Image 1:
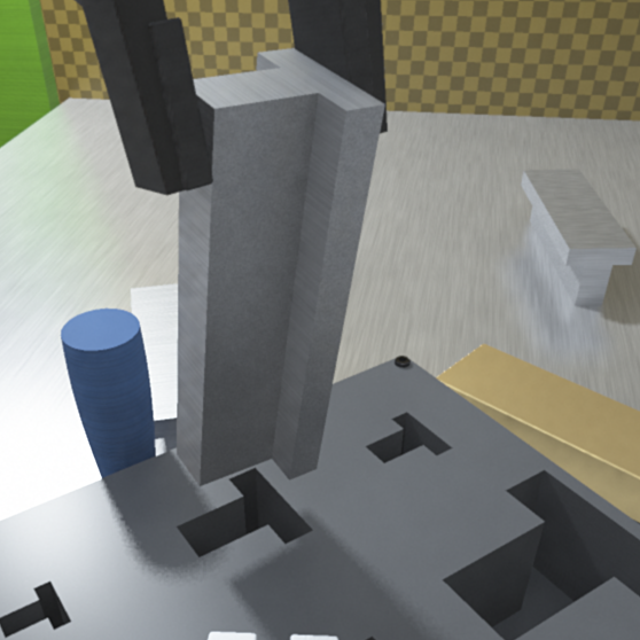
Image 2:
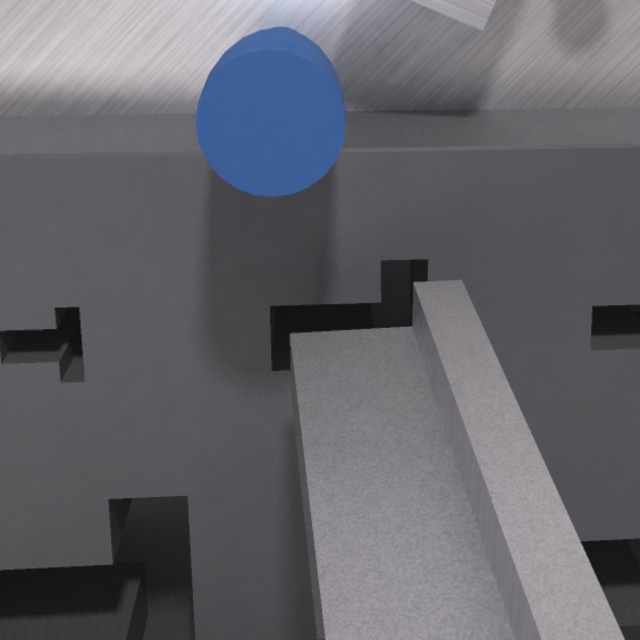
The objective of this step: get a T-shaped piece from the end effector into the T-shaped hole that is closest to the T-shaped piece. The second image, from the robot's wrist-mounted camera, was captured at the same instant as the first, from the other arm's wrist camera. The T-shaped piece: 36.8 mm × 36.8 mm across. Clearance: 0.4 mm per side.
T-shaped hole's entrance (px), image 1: (236,519)
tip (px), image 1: (238,451)
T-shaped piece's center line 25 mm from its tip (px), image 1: (243,393)
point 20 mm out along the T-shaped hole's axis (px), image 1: (232,475)
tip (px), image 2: (375,360)
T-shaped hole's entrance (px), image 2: (349,336)
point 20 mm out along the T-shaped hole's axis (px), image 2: (353,368)
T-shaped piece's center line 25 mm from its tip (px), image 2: (391,423)
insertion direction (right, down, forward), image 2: [-0.09, -0.25, 0.96]
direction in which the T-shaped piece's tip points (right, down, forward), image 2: [-0.15, -0.37, 0.92]
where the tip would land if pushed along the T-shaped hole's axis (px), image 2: (369,320)
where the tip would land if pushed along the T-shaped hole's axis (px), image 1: (242,506)
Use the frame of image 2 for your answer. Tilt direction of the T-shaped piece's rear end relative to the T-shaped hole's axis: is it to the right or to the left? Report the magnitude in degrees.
2.7 degrees right
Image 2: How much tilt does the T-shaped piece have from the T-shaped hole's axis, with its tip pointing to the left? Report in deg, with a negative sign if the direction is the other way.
2.7
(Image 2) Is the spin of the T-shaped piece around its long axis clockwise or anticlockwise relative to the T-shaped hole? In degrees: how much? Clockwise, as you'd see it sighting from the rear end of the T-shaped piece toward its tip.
0.0 degrees
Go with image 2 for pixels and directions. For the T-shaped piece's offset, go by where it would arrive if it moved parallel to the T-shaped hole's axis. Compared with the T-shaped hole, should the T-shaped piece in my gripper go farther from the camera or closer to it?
It should go farther from the camera.
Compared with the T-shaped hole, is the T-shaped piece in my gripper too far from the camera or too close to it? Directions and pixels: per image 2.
It's too close to the camera.
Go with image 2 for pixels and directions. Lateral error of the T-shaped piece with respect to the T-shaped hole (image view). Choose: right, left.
Right
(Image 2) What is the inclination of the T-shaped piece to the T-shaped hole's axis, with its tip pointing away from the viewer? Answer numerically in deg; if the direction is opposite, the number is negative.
-7.7
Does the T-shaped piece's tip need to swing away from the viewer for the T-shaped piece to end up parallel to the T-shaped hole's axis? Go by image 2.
yes
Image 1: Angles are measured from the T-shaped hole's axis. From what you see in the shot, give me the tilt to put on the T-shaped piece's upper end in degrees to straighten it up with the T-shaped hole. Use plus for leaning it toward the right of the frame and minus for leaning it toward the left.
-6.5°
